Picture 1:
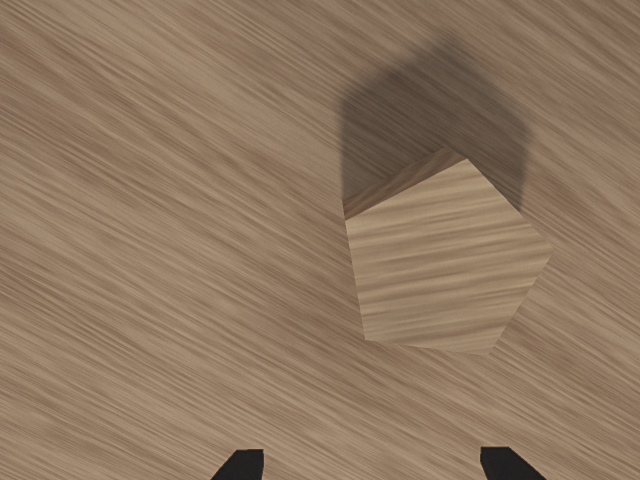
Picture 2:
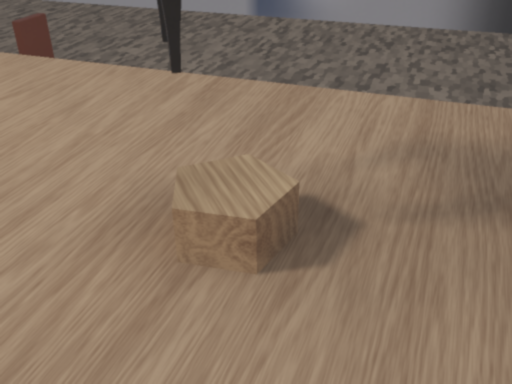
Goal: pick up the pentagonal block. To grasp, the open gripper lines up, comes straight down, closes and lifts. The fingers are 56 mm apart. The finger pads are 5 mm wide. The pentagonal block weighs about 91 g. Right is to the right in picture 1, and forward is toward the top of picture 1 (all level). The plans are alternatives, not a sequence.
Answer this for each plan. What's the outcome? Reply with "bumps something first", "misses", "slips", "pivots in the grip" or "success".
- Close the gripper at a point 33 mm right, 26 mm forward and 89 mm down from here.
bumps something first
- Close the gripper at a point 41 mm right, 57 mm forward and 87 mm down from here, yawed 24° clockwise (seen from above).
slips
